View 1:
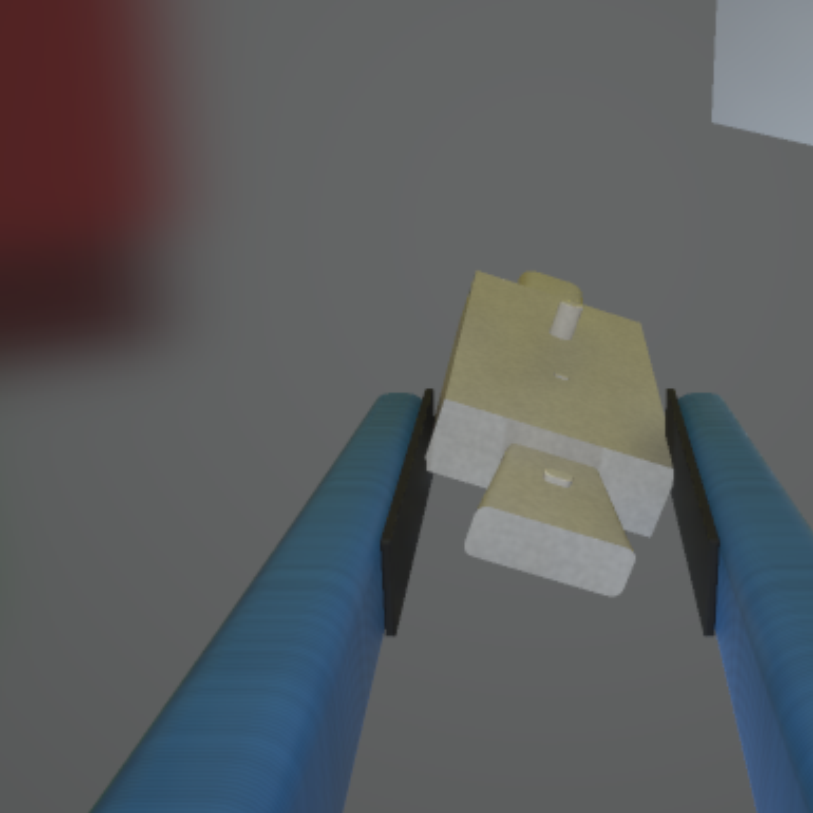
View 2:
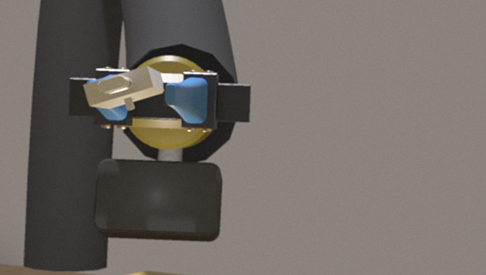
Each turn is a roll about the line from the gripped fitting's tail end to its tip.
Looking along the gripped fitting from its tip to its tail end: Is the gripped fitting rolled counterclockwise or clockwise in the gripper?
counterclockwise
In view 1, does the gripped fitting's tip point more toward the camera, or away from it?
away
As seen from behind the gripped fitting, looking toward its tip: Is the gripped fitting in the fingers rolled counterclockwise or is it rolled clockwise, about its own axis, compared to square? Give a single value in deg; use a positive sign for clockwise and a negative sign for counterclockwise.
+19
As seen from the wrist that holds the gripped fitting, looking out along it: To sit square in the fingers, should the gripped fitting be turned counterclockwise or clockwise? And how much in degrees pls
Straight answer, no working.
counterclockwise, 19°
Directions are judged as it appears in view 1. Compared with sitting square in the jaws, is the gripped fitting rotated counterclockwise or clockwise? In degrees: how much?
clockwise, 19°
